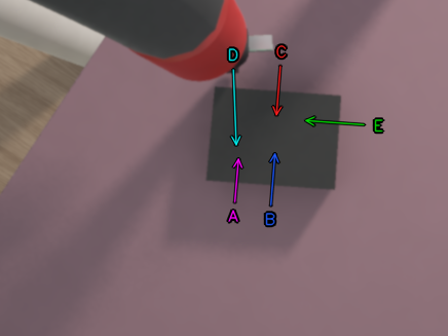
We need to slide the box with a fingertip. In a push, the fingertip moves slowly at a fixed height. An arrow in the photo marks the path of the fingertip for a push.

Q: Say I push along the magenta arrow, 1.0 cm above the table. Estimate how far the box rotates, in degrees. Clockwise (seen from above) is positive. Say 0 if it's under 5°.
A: 15
